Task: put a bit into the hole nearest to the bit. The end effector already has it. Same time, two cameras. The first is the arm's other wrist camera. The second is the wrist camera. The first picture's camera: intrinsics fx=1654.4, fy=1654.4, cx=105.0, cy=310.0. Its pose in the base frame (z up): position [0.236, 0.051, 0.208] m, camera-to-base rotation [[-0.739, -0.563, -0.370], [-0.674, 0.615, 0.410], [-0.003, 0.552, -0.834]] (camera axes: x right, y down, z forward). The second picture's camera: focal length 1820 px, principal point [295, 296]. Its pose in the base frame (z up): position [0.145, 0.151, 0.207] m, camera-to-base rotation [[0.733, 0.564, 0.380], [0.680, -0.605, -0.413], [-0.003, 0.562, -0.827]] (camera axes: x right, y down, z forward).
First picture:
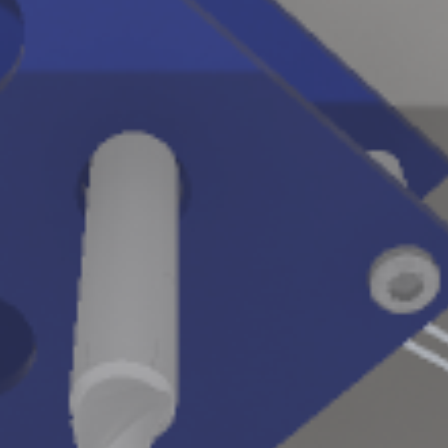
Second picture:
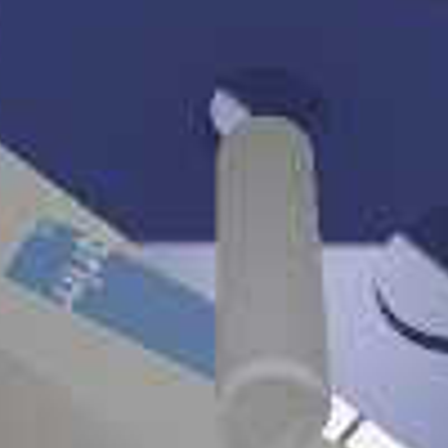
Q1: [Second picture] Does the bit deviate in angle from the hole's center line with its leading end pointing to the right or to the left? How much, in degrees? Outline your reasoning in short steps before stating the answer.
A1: Leading end at [265, 152]
30 mm back along its center line: [273, 383]
If it were straight, that would be at [257, 390]
The difference has a component of 16.0 px to the right
At about 15.99 px/mm, that's 16.0 / 15.99 = 1.0 mm
Its back end leans asin(1.0 / 30) = 2° that way, so its leading end points to the left
So: left, 2°
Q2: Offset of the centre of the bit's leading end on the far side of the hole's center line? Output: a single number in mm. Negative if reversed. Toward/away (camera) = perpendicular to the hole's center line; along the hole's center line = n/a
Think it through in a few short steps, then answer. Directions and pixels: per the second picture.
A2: The second picture: leading end at [265, 152], hole at [265, 120]
The first picture: leading end at [133, 166], hole at [133, 192]
Let g be the gap along the axis, d the offset away from the second picture's camera, and s the offset to the right in the second picture
s ≈ 0.1 mm
In the second picture it looks 2.4 mm out along the axis: 0.48 g + 0.88 d = 2.4
In the first picture it looks -2.2 mm out along the axis: 0.49 g - 0.87 d - 0.05 s = -2.2
Solving: g = 0.2 mm, d = 2.6 mm
So: 2.6
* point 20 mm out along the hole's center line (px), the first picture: [136, 324]
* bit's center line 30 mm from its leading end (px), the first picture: [123, 382]
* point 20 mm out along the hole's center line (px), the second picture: [260, 265]
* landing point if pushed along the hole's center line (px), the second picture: [265, 151]
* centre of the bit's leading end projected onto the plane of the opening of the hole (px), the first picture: [133, 164]
